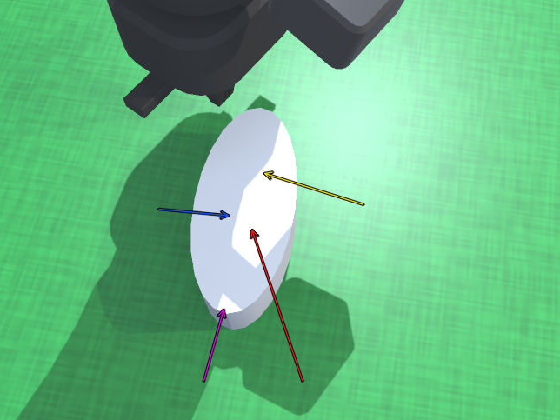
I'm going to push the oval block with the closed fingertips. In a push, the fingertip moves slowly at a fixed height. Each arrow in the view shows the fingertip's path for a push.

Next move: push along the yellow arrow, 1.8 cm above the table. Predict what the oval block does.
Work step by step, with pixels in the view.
The push goes from (363, 204) to (264, 173).
In the view, it goes mostly left.
The center of mass is at (246, 215). Projected to the push's height, it's at (245, 209).
The push's line passes above the center of mass.
Pushing left, above the center of mass, turns it counterclockwise.
Answer: It slides, and turns counterclockwise by about 25° (seen from above).
